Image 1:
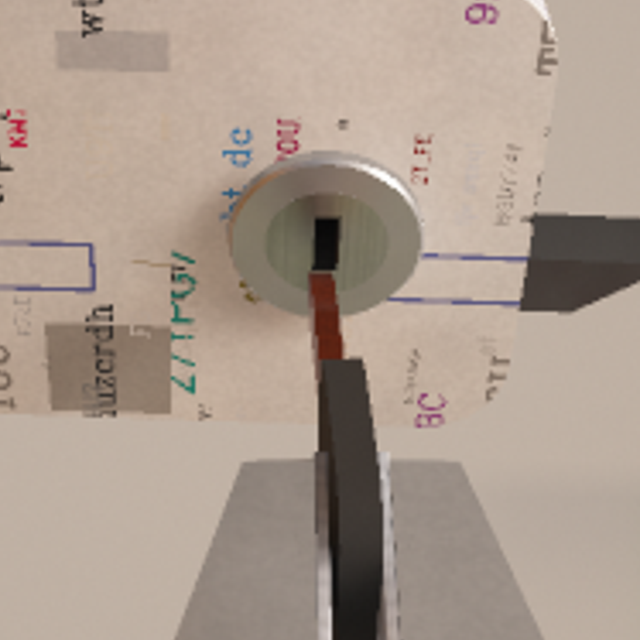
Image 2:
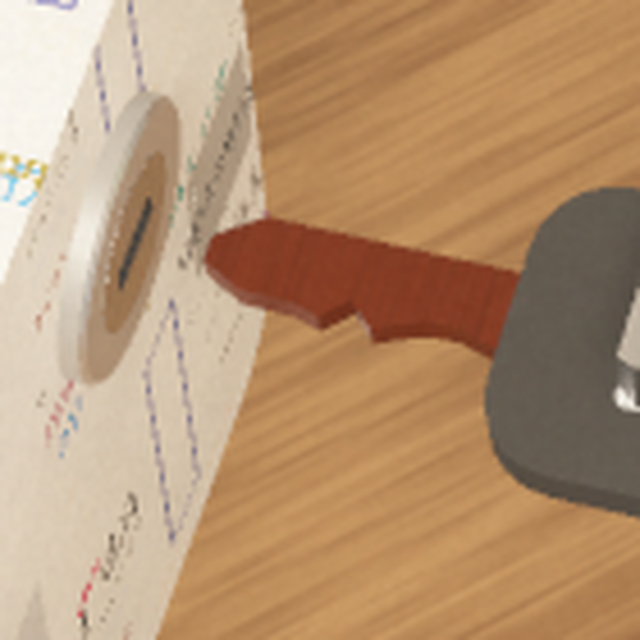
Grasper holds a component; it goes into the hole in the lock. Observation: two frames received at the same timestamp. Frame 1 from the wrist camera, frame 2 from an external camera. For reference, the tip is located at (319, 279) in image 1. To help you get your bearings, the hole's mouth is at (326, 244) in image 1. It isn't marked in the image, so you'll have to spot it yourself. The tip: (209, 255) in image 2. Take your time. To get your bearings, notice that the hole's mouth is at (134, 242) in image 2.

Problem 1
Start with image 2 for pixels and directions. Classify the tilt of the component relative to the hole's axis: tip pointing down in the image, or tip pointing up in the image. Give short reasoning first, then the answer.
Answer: Tip at (209, 255)
20 mm back along its center line: (503, 321)
If it were straight, that would be at (504, 329)
The difference has a component of 8.3 px up in the image
At about 15.67 px/mm, that's 8.3 / 15.67 = 0.5 mm
Its rear end leans asin(0.5 / 20) = 1° that way, so its tip points down in the image
Final answer: down
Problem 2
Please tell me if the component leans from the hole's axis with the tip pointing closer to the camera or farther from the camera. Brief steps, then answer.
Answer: Tip at (209, 255)
20 mm back along its center line: (503, 321)
If it were straight, that would be at (504, 329)
The difference has a component of 2.3 px closer to the camera
At about 2.38 px/mm, that's 2.3 / 2.38 = 1.0 mm
Its rear end leans asin(1.0 / 20) = 3° that way, so its tip points farther from the camera
Final answer: farther
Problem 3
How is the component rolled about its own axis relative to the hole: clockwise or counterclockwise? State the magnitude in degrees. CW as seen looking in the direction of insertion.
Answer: 2° counterclockwise
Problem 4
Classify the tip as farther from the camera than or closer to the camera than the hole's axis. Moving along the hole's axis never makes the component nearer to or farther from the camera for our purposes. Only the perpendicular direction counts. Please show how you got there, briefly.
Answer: Image 2: tip at (209, 255), hole at (134, 242)
Image 1: tip at (319, 279), hole at (326, 244)
Let g be the gap along the axis, d the offset away from image 2's camera, and s the offset downward in image 2
s ≈ -0.4 mm
In image 2 it looks 4.9 mm out along the axis: 0.98 g + 0.22 d = 4.9
In image 1 it looks -0.8 mm across the axis (right is positive): -0.93 d - 0.36 s = -0.8
Solving: g = 4.8 mm, d = 1.0 mm
Final answer: farther
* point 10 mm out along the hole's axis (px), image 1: (328, 307)
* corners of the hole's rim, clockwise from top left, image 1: (315, 216), (341, 217), (337, 270), (311, 269)
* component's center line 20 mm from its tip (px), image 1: (336, 421)
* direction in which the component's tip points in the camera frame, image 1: [-0.06, -0.64, 0.77]
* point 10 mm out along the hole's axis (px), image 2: (281, 279)
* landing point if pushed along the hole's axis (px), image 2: (139, 237)
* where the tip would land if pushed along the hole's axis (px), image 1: (318, 250)
